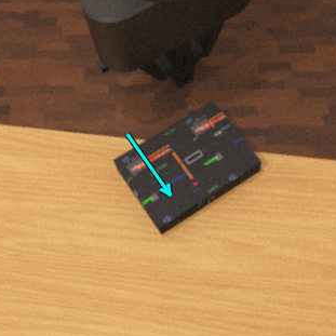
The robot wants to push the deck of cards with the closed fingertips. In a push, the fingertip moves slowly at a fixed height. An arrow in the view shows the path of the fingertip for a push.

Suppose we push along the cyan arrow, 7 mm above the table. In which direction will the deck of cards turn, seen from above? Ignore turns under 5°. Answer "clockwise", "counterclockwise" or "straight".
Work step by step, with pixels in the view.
The push goes from [127, 135] to [169, 194].
In the view, it goes mostly down.
The center of mass is at [187, 165].
The push's line passes left of the center of mass.
Pushing down, left of the center of mass, turns it counterclockwise.
Answer: counterclockwise
